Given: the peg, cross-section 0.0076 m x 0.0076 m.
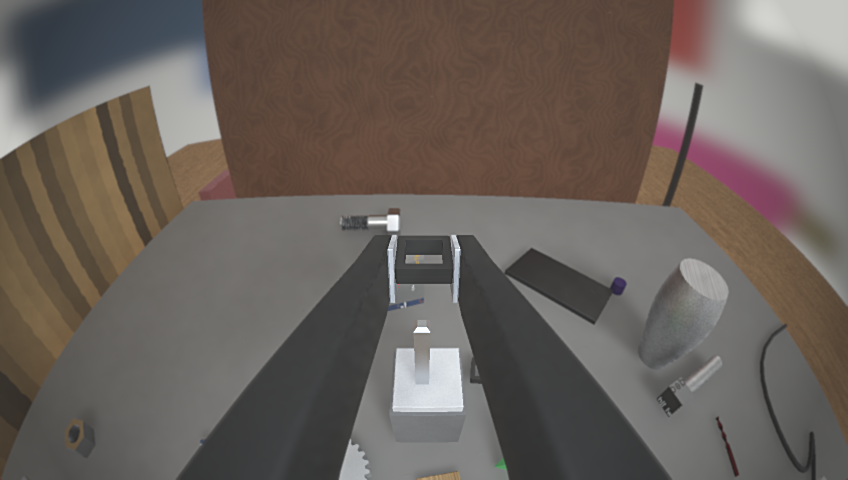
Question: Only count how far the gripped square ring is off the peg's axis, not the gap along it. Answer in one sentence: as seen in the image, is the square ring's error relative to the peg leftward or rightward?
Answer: Its error is rightward.
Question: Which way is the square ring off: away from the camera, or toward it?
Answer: away
